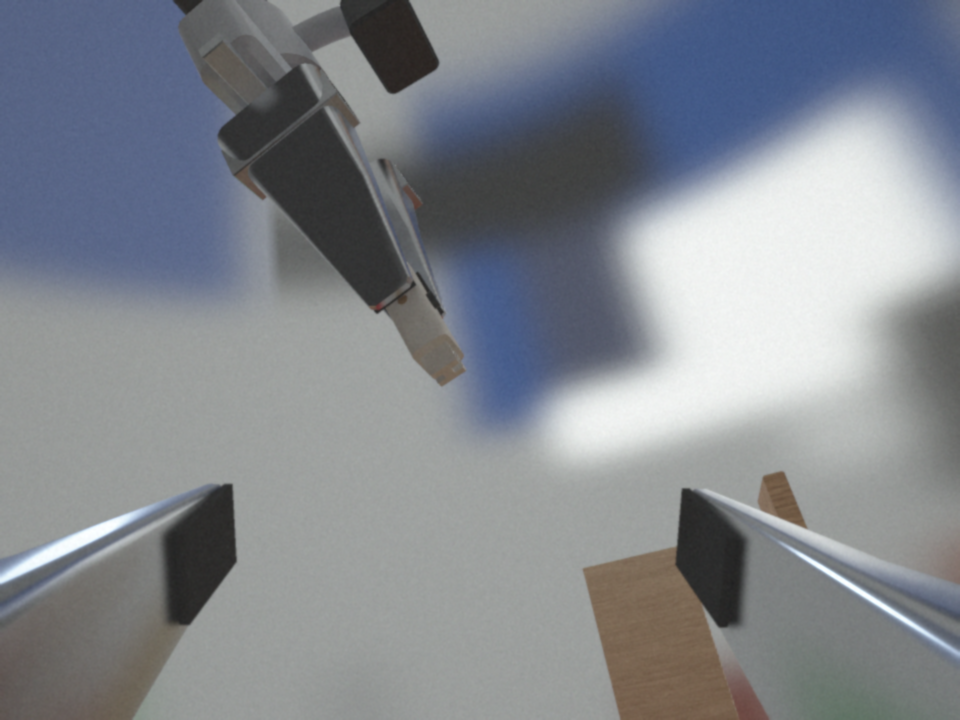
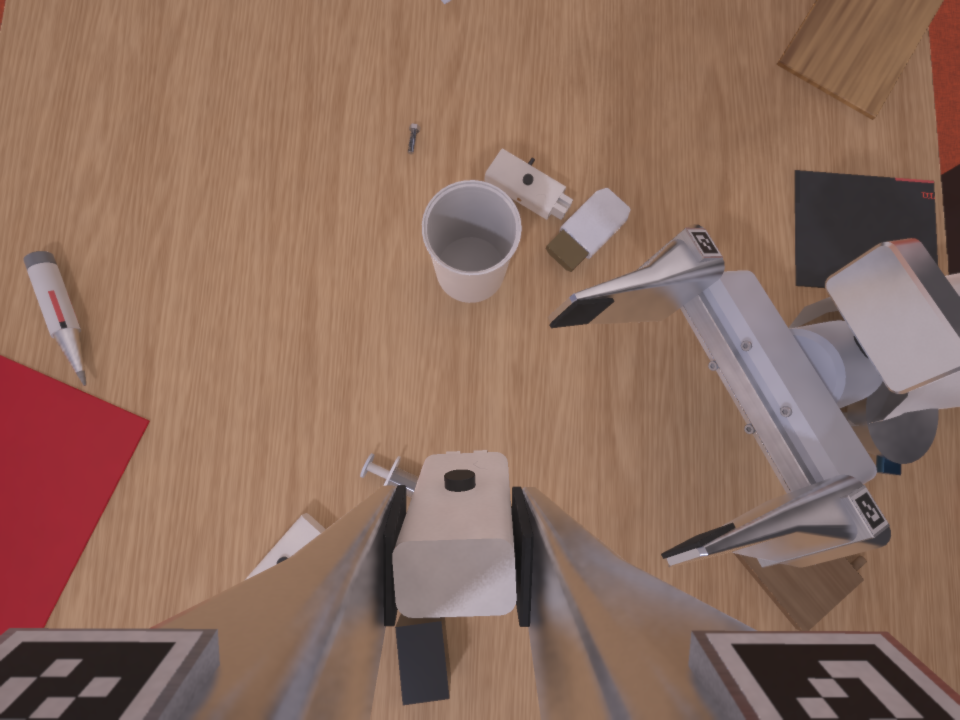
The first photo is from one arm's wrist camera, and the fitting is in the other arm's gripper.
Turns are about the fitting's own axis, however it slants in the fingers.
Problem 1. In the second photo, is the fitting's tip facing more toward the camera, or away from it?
away
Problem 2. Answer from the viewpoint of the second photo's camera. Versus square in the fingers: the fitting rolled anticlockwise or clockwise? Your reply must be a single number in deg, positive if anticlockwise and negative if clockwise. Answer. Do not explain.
4.0
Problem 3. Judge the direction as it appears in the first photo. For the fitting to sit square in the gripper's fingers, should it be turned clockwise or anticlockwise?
anticlockwise
